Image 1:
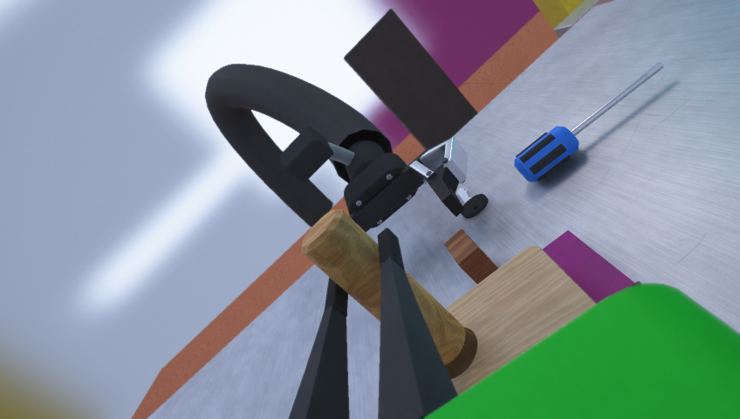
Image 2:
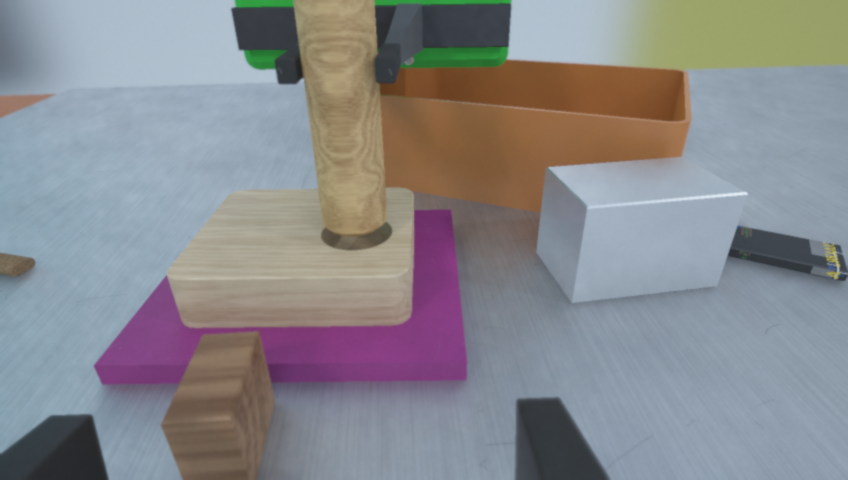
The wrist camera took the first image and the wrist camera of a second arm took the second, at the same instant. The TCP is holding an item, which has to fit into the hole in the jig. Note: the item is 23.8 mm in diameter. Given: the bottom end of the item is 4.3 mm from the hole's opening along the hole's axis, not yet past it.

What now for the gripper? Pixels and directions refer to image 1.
It's lined up and straight, so guide it straight in.
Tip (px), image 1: (446, 345)
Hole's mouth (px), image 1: (453, 352)
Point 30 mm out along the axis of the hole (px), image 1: (410, 313)
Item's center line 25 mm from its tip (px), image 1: (411, 313)
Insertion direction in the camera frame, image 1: [0.69, 0.68, 0.26]
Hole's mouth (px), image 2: (356, 232)
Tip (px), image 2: (355, 223)
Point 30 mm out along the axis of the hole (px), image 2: (349, 156)
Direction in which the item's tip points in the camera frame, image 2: [0.02, 0.87, 0.49]
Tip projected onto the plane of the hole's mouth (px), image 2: (356, 233)
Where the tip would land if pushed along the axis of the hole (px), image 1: (452, 350)
